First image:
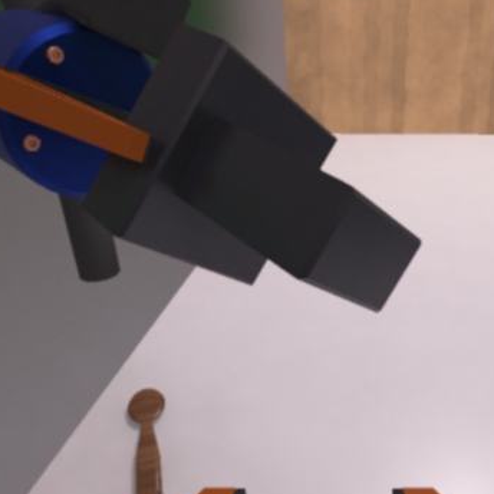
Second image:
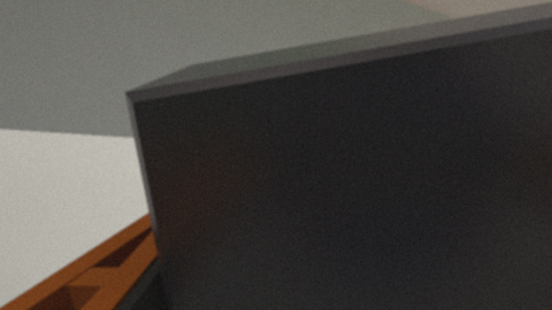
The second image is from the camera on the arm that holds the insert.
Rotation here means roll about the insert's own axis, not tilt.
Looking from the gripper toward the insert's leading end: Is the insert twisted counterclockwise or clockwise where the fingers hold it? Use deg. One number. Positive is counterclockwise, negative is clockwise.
+10
